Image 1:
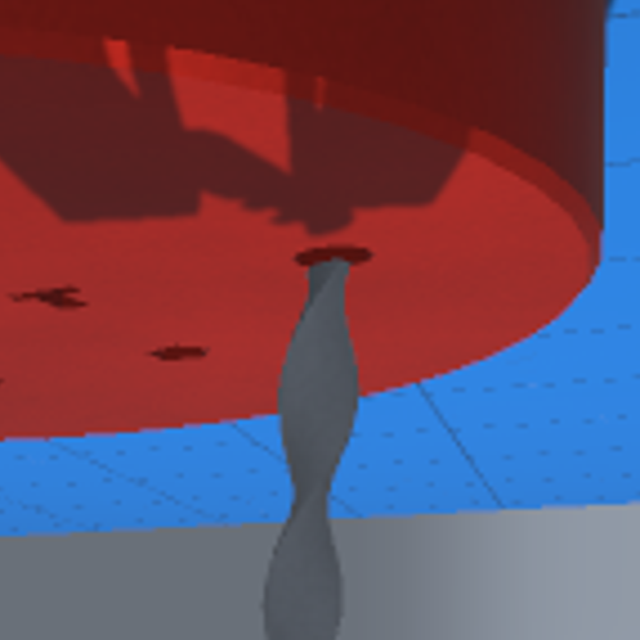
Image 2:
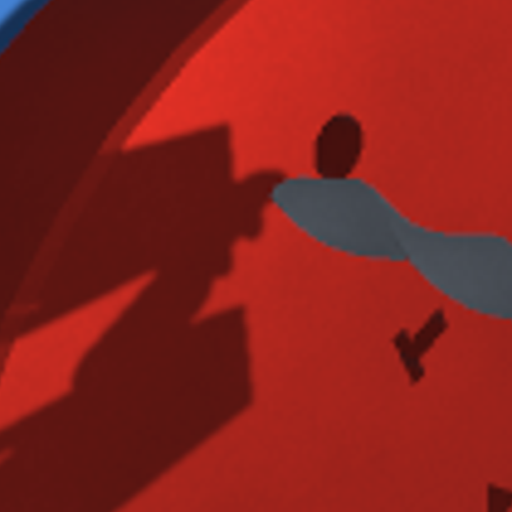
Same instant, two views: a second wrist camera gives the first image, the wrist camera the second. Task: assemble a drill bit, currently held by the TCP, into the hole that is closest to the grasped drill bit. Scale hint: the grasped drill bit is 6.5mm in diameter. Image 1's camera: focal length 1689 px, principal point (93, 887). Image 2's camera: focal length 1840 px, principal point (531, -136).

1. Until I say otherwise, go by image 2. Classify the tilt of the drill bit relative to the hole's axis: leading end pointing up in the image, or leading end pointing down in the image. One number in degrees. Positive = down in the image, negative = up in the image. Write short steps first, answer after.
Leading end at (296, 192)
20 mm back along its center line: (461, 262)
If it were straight, that would be at (461, 245)
The difference has a component of 15.8 px down in the image
At about 11.95 px/mm, that's 15.8 / 11.95 = 1.3 mm
Its back end leans asin(1.3 / 20) = 4° that way, so its leading end points up in the image
=> -4
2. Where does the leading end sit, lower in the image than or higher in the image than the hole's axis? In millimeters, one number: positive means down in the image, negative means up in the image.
5.1
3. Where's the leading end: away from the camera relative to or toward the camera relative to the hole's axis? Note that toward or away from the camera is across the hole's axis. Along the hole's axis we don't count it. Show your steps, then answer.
Image 2: leading end at (296, 192), hole at (338, 147)
Image 1: leading end at (328, 269), hole at (333, 257)
Let g be the gap along the axis, d the offset away from image 2's camera, and s the offset downward in image 2
s ≈ 5.1 mm
In image 2 it looks -2.4 mm out along the axis: 0.74 g + 0.67 d - 0.01 s = -2.4
In image 1 it looks 0.9 mm out along the axis: 0.97 g + 0.21 d - 0.14 s = 0.9
Solving: g = 3.2 mm, d = -7.0 mm
=> toward
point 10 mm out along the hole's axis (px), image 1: (333, 379)
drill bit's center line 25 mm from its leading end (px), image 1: (303, 588)
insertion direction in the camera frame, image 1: [-0.01, -1.00, -0.09]
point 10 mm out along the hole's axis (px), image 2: (415, 170)
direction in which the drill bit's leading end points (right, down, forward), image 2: [-0.78, -0.19, 0.60]
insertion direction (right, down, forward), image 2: [-0.78, -0.12, 0.62]
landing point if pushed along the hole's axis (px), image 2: (272, 184)
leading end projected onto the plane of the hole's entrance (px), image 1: (328, 227)
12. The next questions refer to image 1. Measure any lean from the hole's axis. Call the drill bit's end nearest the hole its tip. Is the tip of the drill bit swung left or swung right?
It's swung right.
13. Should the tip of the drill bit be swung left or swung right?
It should be swung left.
